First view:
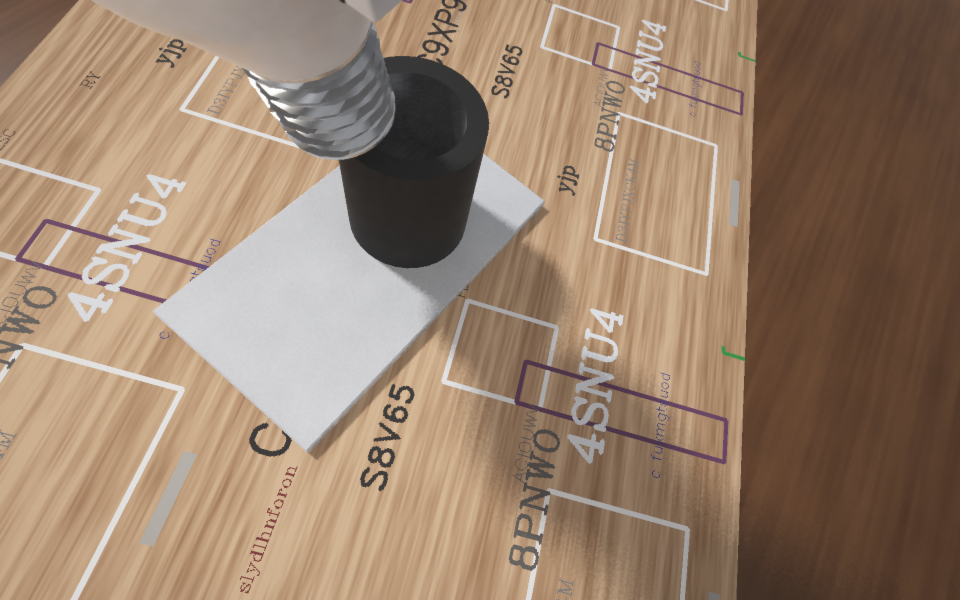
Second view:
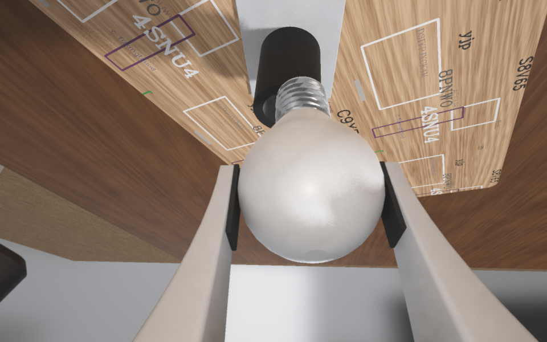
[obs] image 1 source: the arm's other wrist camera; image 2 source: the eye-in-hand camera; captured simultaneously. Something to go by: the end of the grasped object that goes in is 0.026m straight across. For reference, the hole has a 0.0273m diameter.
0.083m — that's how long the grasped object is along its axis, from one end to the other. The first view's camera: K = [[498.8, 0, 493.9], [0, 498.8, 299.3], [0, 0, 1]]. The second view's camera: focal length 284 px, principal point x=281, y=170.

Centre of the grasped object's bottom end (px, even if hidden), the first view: x=340, y=112
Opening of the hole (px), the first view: x=412, y=114
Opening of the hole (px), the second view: x=287, y=110
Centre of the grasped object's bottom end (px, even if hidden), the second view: x=301, y=98
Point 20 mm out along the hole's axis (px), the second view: x=285, y=139
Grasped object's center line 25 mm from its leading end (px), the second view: x=304, y=130
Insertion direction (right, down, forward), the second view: [0.05, -0.86, 0.50]
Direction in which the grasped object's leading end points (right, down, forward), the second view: [-0.01, -0.75, 0.66]
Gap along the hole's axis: 0.0061 m
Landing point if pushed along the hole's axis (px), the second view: x=301, y=89
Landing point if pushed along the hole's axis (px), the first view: x=343, y=131

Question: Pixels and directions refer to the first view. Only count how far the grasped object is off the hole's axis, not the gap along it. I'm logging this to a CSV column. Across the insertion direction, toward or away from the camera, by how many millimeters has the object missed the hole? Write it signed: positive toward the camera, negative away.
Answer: 5.5

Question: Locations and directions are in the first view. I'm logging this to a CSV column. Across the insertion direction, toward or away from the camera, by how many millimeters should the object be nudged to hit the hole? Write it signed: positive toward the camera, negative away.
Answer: -5.5

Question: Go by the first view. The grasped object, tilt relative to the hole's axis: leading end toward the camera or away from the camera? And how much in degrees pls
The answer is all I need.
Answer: 5 deg away

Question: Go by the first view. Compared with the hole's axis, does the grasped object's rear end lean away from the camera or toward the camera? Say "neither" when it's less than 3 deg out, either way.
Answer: Toward

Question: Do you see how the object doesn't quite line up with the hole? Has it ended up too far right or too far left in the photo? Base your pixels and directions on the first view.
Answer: It's ended up too far left.

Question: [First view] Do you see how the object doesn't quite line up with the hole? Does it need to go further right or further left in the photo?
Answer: It needs to go further right.

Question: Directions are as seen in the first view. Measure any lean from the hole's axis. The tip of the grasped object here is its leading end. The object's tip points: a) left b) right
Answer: b

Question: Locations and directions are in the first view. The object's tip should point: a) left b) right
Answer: a

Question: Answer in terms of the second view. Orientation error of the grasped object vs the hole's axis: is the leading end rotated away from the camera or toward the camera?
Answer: Away

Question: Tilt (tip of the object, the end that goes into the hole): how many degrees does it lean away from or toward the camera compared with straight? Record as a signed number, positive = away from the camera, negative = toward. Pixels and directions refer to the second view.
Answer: 11°
